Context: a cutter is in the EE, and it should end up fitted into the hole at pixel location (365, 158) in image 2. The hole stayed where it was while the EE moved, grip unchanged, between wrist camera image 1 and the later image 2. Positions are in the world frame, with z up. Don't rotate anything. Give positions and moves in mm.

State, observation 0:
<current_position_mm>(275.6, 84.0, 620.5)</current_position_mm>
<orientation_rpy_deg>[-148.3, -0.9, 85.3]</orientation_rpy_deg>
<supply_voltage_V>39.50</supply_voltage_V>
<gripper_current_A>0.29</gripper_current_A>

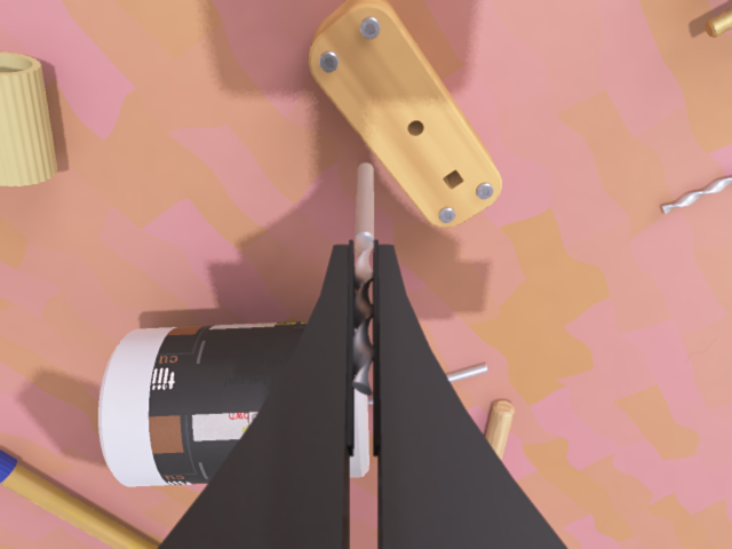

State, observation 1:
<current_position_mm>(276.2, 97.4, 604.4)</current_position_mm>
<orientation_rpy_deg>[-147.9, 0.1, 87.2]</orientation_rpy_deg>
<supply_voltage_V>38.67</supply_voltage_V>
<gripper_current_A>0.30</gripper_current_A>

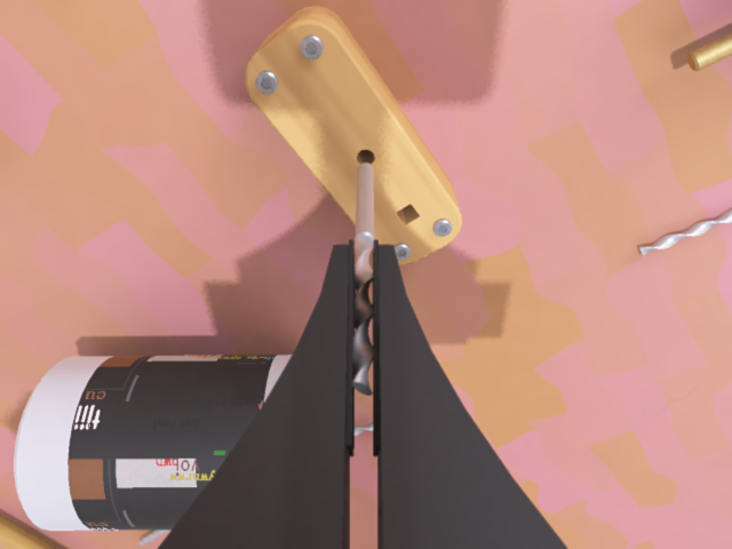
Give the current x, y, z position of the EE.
(276.2, 97.4, 604.4)
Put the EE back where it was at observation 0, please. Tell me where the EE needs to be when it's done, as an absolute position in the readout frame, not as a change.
(275.6, 84.0, 620.5)
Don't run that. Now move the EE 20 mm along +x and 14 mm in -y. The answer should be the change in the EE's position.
(20.0, -14.0, 0.0)
